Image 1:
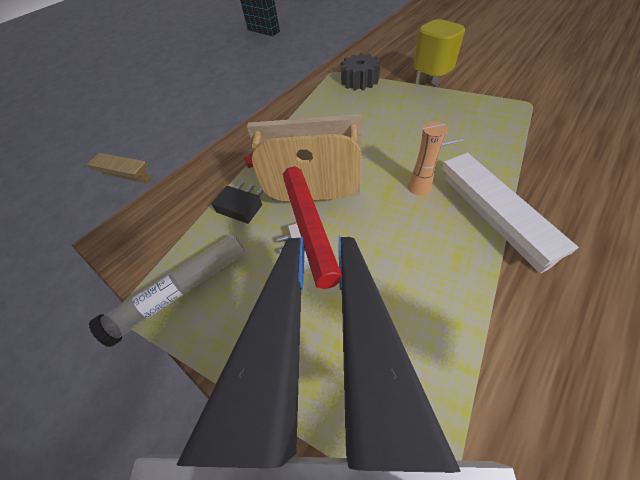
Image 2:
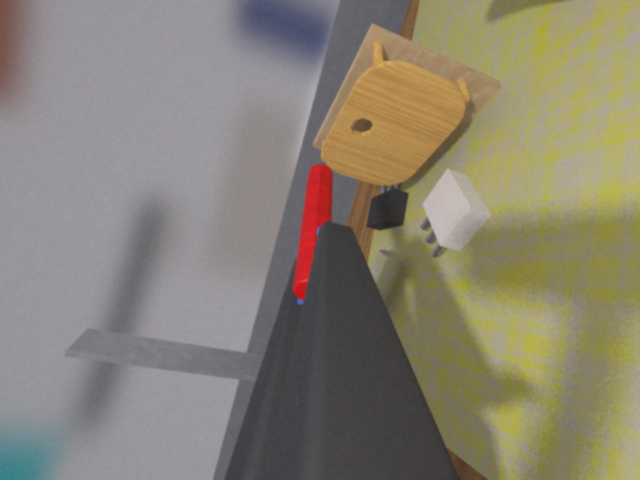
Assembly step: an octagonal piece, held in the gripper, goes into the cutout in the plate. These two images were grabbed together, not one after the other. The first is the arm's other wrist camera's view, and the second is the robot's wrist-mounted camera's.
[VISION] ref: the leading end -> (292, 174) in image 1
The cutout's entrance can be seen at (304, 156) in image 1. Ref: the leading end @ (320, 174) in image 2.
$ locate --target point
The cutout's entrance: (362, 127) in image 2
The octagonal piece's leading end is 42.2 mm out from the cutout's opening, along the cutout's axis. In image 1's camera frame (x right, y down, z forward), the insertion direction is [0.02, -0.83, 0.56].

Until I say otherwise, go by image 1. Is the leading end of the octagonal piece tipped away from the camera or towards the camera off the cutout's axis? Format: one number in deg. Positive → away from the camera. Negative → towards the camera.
9
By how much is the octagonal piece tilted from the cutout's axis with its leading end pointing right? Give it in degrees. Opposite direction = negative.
-15
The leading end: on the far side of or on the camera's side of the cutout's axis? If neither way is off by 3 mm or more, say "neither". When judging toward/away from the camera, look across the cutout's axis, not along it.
Camera's side
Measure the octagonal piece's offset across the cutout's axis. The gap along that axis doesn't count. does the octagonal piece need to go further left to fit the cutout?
no
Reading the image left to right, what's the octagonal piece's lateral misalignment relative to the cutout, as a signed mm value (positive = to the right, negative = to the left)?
-6.7 mm
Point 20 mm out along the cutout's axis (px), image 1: (302, 175)
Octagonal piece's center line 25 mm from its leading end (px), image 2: (318, 202)
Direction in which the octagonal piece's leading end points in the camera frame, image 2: [0.04, -0.64, 0.76]
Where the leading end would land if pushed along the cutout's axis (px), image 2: (324, 117)
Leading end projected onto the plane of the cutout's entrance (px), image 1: (296, 130)
